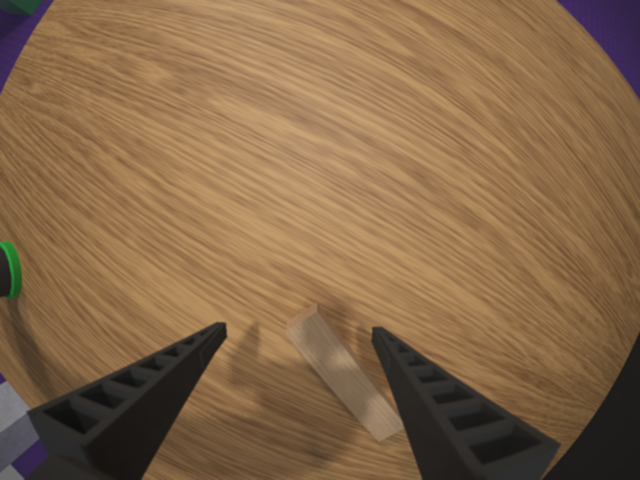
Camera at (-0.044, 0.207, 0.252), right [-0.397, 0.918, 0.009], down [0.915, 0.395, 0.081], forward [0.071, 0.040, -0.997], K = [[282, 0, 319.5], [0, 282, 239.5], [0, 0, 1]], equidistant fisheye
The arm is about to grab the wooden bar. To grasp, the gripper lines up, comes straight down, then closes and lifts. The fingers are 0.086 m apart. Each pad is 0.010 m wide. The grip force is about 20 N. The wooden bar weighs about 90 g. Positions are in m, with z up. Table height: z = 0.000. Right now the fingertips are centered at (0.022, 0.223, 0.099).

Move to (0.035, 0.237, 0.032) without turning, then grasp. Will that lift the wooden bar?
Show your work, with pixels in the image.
Open fingertips: (261, 317) and (365, 319)
Their height above the table: 0.032 m
Way in: clear.
Between the pads: nothing. They close 0.005 m short of it.
Answer: No.

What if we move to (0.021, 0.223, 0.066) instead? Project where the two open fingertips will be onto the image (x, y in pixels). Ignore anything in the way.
(241, 309) and (363, 312)

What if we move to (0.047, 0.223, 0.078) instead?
(226, 346) and (349, 351)

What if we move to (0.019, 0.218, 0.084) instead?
(228, 313) and (362, 317)
